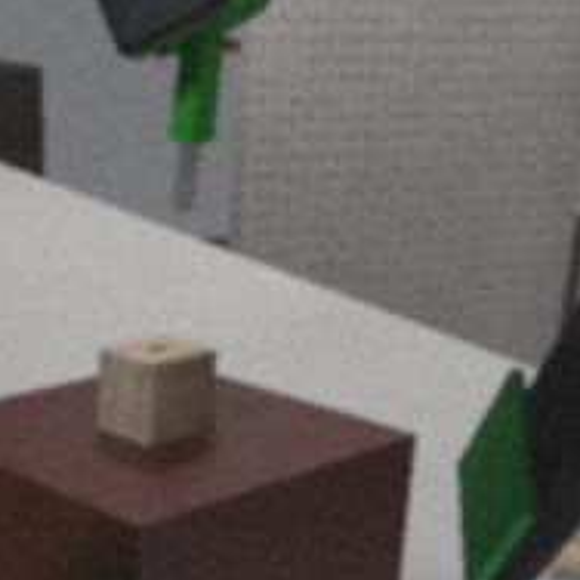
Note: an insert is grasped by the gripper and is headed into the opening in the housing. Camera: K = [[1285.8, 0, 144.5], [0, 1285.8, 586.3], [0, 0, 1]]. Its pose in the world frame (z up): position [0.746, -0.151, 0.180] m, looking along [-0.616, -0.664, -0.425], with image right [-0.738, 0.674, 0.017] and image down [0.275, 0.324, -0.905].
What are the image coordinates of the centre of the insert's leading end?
(182,210)
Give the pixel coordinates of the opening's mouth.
(158,349)
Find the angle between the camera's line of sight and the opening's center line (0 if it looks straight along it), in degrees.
75 degrees
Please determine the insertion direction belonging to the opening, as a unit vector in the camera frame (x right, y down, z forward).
[-0.02, 0.91, 0.42]
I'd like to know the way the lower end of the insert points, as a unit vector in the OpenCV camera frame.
[-0.10, 0.87, 0.48]
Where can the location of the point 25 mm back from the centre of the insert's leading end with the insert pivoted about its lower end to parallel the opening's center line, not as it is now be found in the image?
(187,61)
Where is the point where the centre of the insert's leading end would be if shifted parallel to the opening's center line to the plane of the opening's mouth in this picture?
(178,357)
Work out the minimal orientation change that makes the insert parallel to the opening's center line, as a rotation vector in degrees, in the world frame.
[6, 1, 0]
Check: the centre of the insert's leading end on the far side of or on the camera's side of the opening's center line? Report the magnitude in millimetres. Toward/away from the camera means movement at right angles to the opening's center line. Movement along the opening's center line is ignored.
Hard to tell from this view: probably between 9.0 mm to the camera's side and 1.0 mm to the far side. I'd look again from closer, or from another side.
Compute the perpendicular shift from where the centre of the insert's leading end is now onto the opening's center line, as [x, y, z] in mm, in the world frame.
[-1.1, -6.9, 0.0]
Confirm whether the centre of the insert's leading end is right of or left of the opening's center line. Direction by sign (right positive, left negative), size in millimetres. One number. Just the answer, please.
4.0
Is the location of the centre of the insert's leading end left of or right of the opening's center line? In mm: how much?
right, 4.0 mm
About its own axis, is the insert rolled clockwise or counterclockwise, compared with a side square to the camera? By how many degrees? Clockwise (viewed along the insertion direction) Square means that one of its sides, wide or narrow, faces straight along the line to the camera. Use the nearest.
Unclear from this view: somewhere between 76 degrees clockwise and 17 degrees clockwise. A closer look or another angle would help.
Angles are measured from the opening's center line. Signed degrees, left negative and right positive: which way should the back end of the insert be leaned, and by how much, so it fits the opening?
-5°
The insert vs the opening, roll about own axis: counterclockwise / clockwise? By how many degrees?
Can't tell exactly from this view: probably between 31 degrees clockwise and 28 degrees counterclockwise. A closer look or another angle would help.
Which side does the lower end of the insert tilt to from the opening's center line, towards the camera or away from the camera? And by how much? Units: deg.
away, 4 degrees
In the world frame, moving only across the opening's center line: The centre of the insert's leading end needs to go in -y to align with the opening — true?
yes
